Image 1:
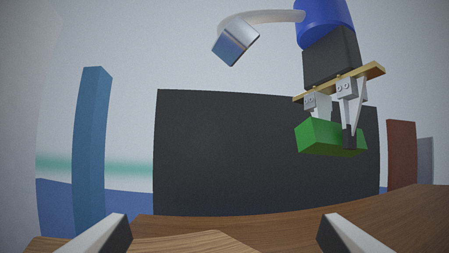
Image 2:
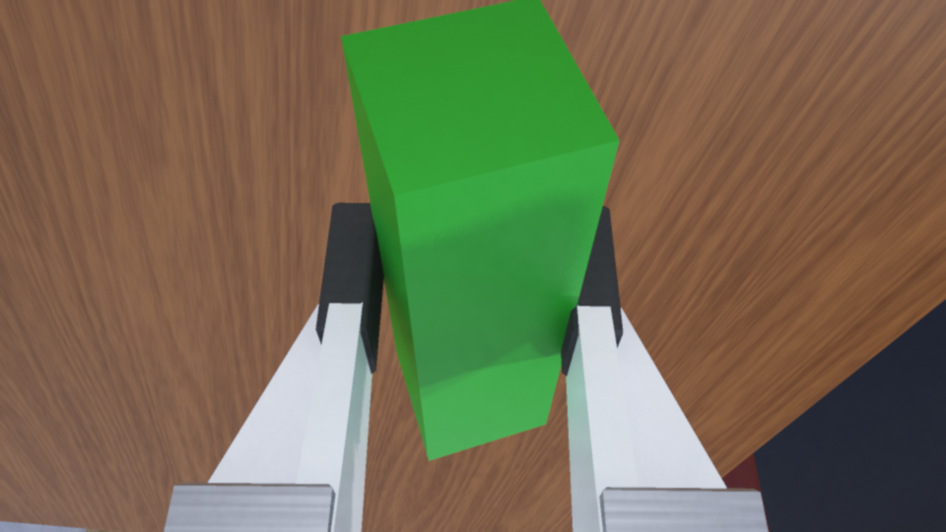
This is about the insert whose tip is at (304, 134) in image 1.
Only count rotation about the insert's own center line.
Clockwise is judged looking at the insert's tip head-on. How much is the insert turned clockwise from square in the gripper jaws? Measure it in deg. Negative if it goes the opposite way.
-18
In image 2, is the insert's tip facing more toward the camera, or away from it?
toward
